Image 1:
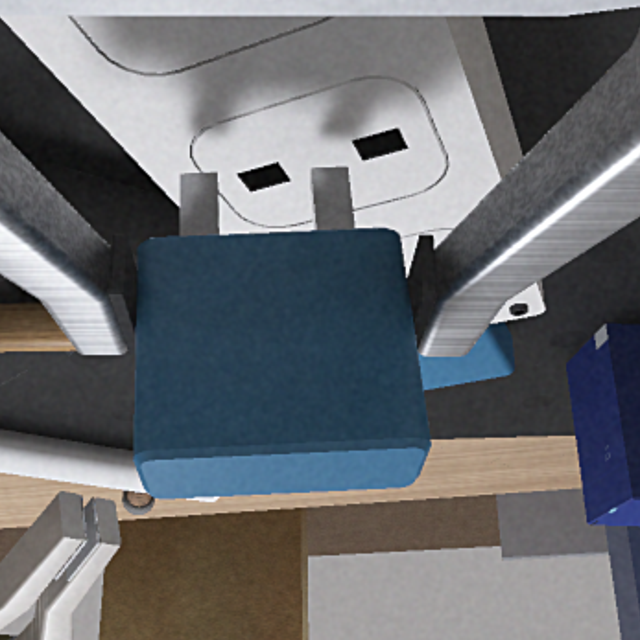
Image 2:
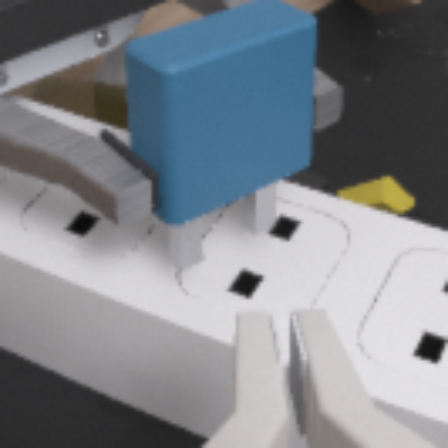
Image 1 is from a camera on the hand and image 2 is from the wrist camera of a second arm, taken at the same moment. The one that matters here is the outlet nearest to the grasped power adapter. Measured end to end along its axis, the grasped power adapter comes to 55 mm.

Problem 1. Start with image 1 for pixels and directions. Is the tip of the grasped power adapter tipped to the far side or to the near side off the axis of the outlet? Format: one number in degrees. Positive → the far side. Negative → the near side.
4.7
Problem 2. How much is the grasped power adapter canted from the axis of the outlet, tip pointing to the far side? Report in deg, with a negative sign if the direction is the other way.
4.7
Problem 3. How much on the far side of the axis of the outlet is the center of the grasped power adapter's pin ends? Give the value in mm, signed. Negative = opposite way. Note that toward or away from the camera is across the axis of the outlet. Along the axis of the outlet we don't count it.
-4.1
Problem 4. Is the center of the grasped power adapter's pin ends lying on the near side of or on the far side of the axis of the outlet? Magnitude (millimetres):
near side, 4.1 mm
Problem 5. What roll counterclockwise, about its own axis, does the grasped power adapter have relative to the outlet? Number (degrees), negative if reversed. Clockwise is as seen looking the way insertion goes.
-24.5
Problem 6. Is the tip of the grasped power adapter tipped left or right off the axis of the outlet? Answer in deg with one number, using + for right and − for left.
-3.3
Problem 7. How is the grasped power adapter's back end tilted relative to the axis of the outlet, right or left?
right
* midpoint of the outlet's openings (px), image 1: (320, 161)
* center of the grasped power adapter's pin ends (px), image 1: (263, 175)
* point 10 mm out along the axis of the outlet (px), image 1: (321, 209)
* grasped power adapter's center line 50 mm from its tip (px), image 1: (280, 442)
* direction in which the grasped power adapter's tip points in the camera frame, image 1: [-0.05, -0.89, 0.45]
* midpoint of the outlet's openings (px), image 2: (265, 254)
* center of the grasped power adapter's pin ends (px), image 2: (224, 245)
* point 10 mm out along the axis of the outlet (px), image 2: (267, 223)
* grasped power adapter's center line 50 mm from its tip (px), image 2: (223, 51)
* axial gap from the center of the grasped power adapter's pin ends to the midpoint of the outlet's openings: 5.9 mm
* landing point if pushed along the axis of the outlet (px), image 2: (224, 264)
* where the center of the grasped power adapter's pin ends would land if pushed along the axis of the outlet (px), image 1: (264, 147)
